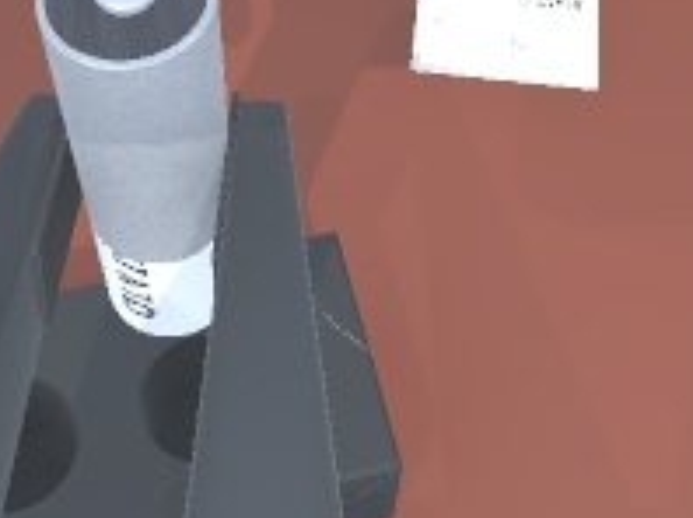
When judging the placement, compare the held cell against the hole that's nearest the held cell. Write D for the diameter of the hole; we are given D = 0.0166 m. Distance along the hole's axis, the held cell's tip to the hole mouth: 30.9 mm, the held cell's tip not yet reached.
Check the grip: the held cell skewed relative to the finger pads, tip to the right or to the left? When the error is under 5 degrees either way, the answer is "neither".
neither
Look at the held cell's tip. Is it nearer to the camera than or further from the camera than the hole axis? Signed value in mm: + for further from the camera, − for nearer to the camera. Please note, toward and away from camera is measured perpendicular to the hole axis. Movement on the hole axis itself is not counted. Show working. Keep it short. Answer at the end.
Tip at (174, 275), hole at (205, 396)
Gap along the axis ≈ 30.9 mm
Pushed straight in, it lands at (192, 384)
Its miss has a component of 14.5 px further from the camera
Scale that way ≈ 7.64 px/mm
Offset = 14.5 / 7.64 = 1.9 mm
Final answer: 1.9
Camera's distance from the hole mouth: 17.5 cm
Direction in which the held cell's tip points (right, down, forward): [-0.03, 0.63, 0.78]
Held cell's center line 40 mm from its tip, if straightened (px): (138, 65)
